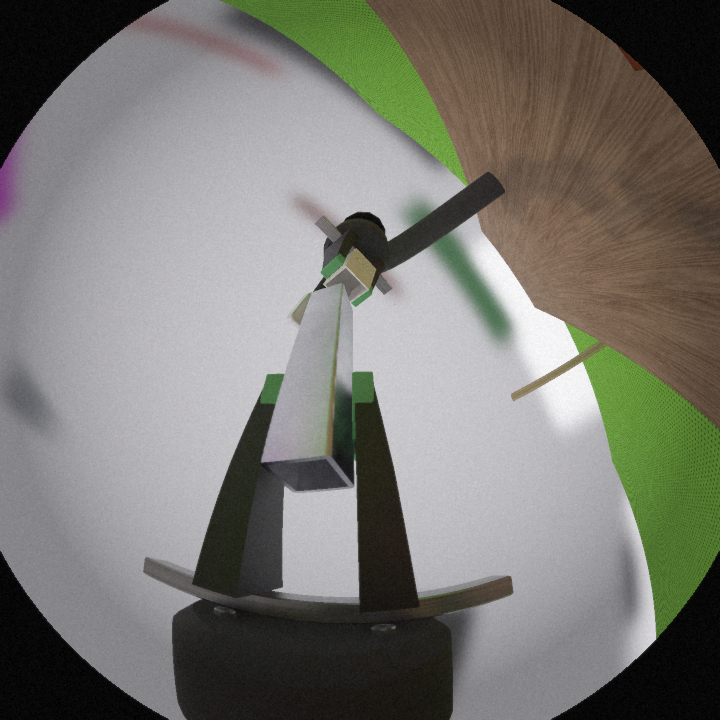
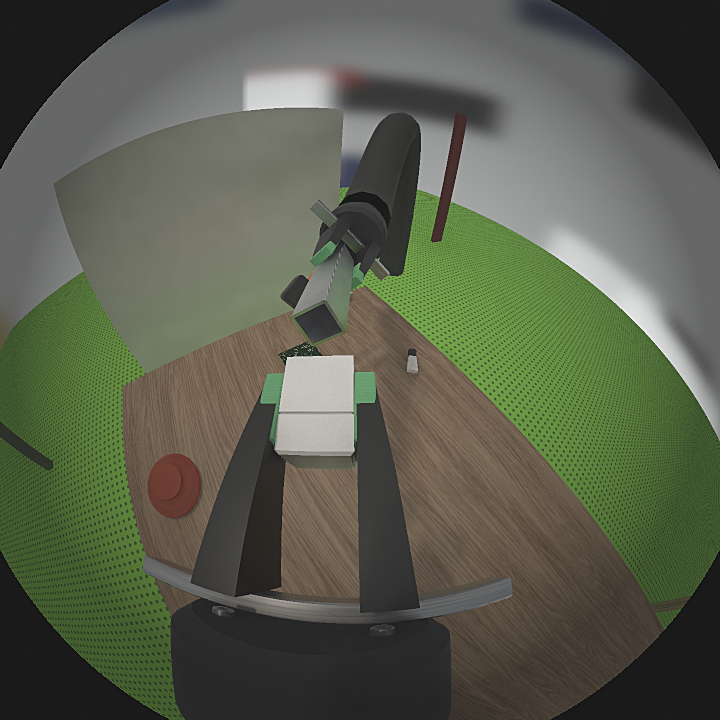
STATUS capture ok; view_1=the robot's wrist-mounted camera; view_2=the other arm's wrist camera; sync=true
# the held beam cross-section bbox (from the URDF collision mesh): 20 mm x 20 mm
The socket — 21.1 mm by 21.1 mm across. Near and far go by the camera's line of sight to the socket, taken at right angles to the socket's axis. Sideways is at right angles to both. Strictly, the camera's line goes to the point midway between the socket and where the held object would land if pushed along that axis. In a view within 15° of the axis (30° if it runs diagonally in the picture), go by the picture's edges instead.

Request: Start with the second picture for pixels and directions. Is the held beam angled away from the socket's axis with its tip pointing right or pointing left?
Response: Left
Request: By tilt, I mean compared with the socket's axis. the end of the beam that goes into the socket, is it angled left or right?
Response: left
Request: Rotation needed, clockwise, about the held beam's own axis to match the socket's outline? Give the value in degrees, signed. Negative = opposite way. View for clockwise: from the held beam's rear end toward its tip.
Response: -26
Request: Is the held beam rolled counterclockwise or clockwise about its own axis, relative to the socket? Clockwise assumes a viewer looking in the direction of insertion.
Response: Clockwise
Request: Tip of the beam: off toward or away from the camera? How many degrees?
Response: Toward, 15°
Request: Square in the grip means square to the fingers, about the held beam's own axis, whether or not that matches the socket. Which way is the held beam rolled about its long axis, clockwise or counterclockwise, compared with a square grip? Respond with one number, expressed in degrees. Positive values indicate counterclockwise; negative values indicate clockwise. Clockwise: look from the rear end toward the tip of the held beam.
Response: 15
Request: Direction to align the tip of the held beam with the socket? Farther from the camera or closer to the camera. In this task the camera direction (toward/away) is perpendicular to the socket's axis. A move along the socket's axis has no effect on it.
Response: Closer
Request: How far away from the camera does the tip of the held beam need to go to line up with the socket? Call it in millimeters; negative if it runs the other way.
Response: -4.5
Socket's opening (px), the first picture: (345, 286)
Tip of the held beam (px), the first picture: (332, 302)
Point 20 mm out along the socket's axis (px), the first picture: (338, 302)
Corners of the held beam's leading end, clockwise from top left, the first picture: (310, 292), (343, 282), (353, 312), (322, 320)
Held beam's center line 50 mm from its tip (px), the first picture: (324, 351)
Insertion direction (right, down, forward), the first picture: [0.20, -0.71, 0.68]
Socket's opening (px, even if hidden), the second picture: (323, 373)
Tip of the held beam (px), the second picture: (318, 324)
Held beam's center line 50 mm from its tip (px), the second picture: (330, 283)
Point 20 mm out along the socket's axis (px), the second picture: (326, 334)
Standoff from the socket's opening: 29.5 mm
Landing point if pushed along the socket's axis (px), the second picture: (312, 378)
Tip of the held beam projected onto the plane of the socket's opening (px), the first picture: (344, 279)
